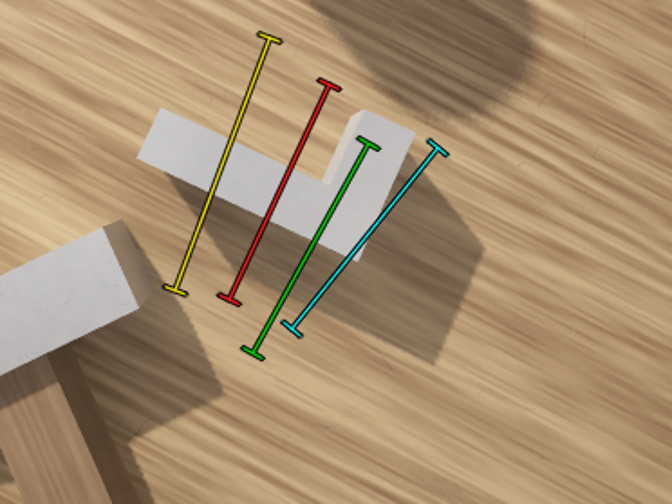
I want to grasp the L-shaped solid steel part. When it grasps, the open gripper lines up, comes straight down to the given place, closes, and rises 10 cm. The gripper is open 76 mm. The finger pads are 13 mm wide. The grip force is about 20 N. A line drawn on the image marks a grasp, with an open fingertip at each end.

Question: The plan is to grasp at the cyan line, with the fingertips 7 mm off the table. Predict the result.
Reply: It slips out as the fingers close.
